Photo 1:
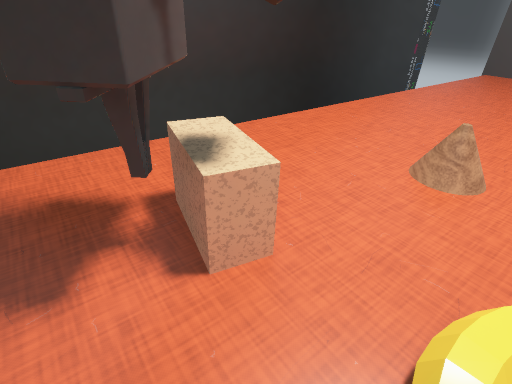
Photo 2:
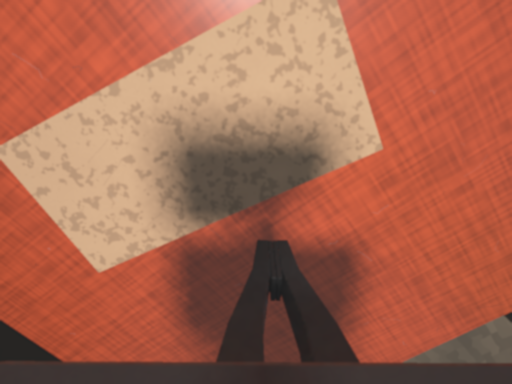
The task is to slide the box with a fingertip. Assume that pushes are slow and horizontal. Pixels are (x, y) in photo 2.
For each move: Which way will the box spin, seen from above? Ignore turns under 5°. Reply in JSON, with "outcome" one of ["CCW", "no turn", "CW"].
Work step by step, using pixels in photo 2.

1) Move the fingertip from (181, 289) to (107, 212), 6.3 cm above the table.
Center of mass: (207, 124)
Looking along the push, its line passes 4.5 cm left of the center of mass.
Pushing on the left turns it clockwise.
Answer: {"outcome": "CW"}
